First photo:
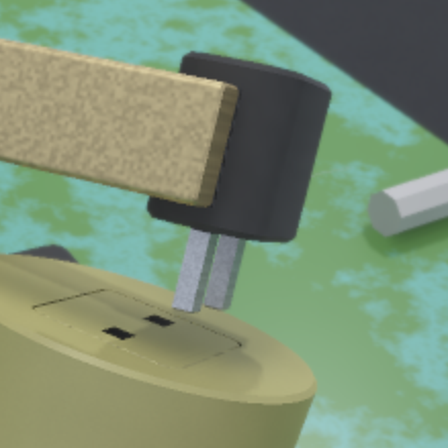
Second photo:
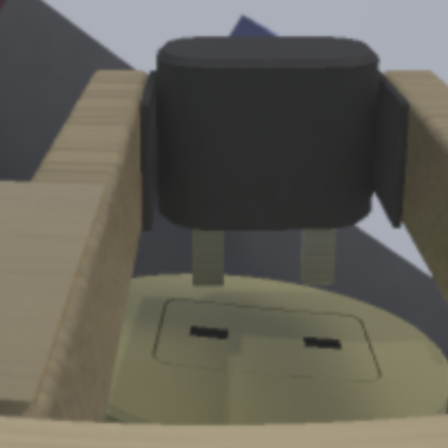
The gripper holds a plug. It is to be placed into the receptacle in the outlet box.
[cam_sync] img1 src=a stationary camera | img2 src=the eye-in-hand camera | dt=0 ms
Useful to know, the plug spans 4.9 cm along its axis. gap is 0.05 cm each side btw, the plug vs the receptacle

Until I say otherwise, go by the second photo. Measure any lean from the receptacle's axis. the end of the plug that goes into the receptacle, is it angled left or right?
right

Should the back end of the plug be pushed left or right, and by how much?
Right, 5°

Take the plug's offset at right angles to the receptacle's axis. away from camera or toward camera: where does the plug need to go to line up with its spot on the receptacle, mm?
toward camera, 11 mm

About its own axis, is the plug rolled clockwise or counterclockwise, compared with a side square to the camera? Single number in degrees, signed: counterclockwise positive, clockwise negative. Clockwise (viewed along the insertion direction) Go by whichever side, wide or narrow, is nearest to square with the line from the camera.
4

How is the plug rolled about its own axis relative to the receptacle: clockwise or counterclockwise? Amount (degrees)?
3 degrees counterclockwise

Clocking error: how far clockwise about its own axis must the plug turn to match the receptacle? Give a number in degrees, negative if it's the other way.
3

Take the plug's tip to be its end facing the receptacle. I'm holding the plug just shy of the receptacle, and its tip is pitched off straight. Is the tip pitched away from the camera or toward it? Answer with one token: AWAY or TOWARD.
AWAY

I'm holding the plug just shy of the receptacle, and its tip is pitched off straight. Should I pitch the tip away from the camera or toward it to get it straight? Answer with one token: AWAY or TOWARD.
TOWARD
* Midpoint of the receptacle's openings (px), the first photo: (139, 326)
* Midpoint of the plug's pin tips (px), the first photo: (201, 309)
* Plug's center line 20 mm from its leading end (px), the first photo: (225, 212)
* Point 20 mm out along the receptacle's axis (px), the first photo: (170, 235)
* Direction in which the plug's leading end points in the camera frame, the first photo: [-0.21, 0.97, 0.15]
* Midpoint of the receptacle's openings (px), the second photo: (265, 338)
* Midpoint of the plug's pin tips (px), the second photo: (262, 282)
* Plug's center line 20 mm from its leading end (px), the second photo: (264, 191)
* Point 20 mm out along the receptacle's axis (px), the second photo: (278, 242)
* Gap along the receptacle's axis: 8 mm
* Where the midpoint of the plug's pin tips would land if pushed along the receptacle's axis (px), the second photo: (257, 317)
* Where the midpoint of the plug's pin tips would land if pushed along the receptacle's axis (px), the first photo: (188, 345)
